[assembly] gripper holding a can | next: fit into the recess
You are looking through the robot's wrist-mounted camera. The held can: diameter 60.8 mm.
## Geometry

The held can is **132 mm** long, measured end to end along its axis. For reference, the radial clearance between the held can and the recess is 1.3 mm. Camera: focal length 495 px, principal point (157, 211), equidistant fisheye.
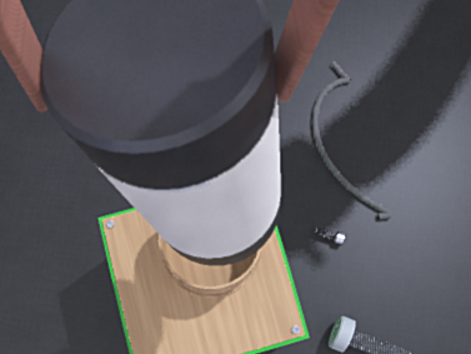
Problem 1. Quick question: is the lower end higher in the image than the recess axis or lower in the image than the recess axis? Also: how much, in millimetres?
0.3 mm lower

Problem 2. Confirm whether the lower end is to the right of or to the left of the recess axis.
right

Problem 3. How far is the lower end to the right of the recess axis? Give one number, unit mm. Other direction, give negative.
4.9

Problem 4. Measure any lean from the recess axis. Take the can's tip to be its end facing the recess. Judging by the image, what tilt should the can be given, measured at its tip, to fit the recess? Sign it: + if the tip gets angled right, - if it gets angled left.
-7°

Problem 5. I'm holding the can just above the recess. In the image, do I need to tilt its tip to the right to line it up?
No

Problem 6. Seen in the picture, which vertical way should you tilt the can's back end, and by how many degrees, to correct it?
Down, 3°

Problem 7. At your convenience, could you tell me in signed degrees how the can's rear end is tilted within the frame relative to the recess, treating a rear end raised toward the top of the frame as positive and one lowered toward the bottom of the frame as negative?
+3°

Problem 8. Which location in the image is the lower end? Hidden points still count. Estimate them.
(217, 205)

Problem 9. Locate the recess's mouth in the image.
(210, 236)

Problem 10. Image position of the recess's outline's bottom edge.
(211, 286)

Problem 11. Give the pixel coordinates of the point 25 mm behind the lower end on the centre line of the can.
(210, 187)

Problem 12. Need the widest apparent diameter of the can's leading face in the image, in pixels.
116

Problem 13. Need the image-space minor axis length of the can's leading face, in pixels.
109

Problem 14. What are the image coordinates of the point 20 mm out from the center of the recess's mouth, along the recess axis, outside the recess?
(209, 229)

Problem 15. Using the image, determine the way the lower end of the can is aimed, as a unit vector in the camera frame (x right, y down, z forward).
[0.24, 0.30, 0.92]

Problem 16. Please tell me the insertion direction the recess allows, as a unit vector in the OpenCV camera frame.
[0.12, 0.25, 0.96]

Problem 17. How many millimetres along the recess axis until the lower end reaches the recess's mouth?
Hard to tell when looking along the axis: about 47 to 80 mm. A look from the side would settle it.

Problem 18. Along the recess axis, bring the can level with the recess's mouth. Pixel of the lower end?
(218, 236)

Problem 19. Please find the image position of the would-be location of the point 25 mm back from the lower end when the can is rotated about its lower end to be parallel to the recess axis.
(217, 189)
